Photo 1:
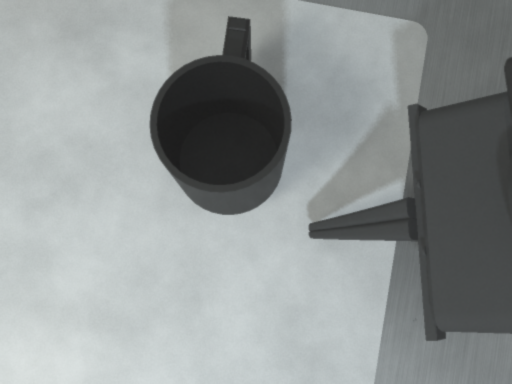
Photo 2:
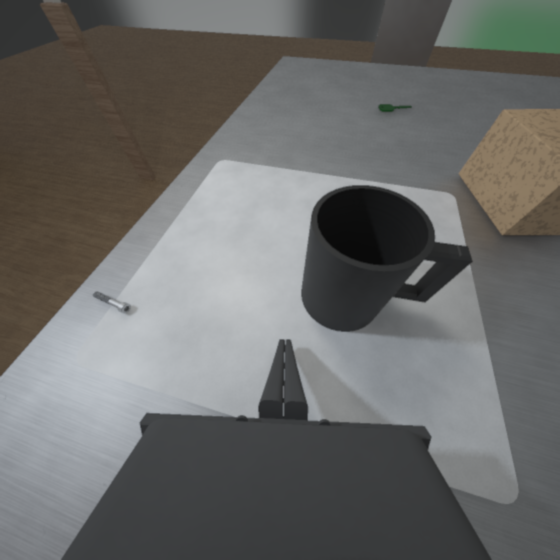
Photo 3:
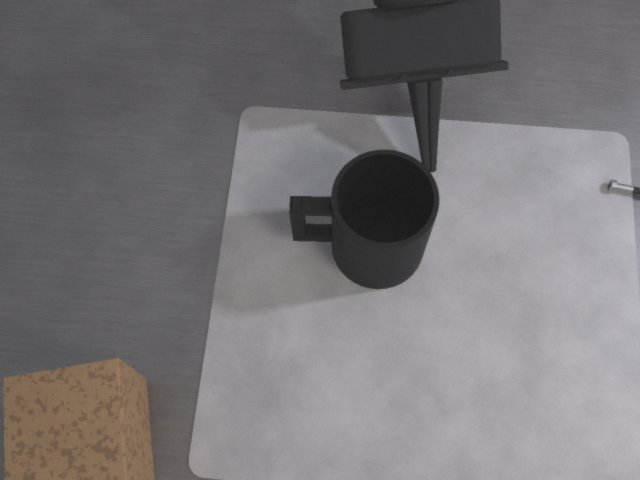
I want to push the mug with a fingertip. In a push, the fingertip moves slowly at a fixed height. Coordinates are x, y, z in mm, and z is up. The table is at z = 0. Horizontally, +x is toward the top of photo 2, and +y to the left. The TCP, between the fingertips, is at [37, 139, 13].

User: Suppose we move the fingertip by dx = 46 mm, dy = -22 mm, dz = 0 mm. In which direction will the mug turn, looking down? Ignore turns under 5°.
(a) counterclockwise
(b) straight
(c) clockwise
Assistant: c

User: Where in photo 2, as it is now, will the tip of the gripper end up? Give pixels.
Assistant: [310, 288]

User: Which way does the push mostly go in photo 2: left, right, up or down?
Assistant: up

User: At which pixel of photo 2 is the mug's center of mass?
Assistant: [358, 271]
